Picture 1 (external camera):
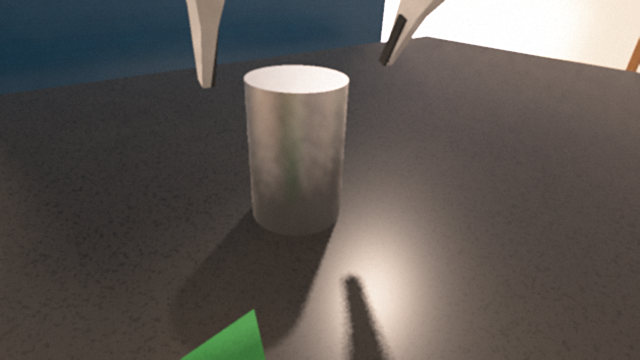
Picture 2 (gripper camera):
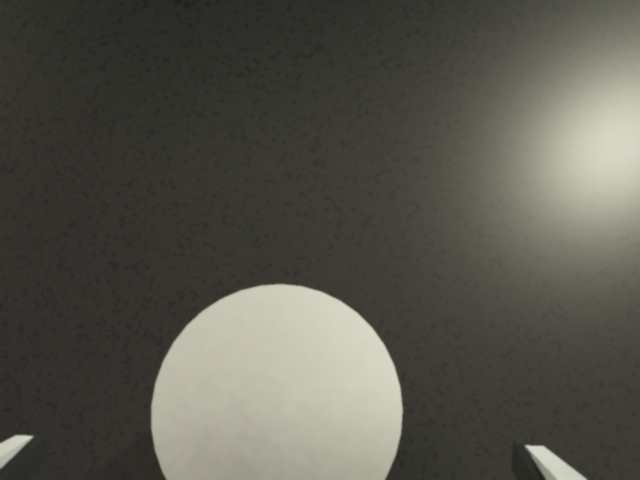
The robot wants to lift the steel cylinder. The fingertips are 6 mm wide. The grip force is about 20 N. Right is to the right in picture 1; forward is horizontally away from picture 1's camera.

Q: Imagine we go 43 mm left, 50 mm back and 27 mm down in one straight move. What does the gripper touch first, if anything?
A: The steel cylinder
